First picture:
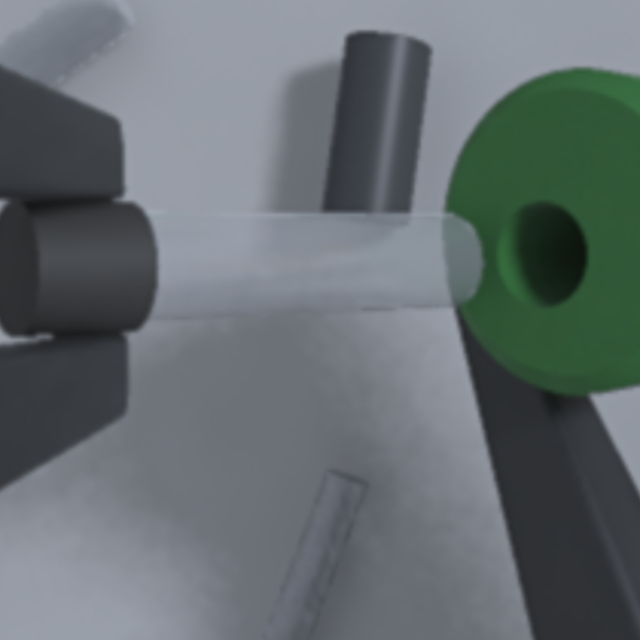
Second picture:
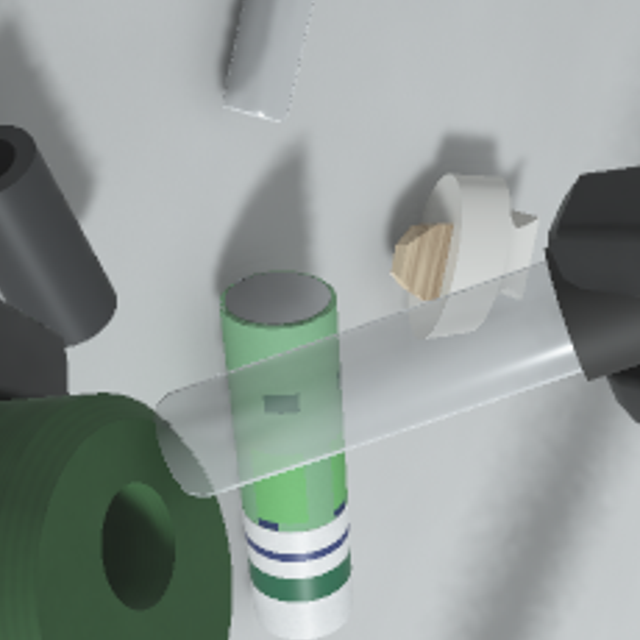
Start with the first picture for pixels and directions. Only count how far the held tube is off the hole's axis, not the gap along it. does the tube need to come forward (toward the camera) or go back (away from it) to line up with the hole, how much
forward, 9.4 mm
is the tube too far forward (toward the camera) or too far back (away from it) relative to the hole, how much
too far back, 9.4 mm
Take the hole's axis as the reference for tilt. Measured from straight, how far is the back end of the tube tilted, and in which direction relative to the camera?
18°, away from the camera
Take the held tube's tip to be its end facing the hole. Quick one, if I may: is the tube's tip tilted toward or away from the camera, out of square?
Toward
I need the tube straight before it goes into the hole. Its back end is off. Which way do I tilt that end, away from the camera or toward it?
Toward the camera.
